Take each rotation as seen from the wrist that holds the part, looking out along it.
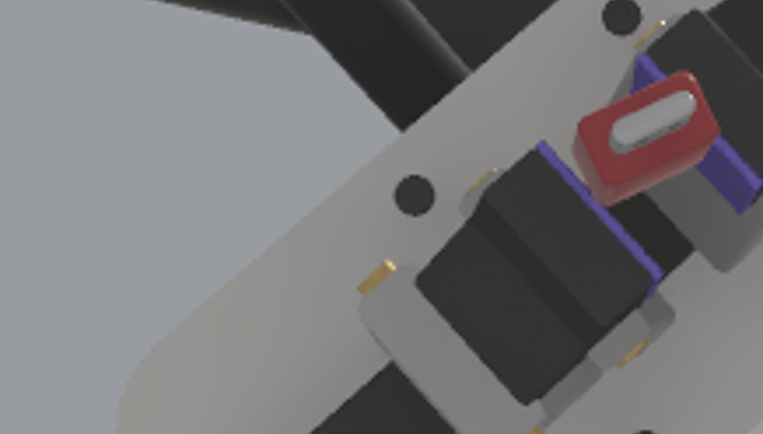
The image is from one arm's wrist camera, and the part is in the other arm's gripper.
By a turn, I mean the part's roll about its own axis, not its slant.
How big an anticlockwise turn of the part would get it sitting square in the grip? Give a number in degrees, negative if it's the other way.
-16
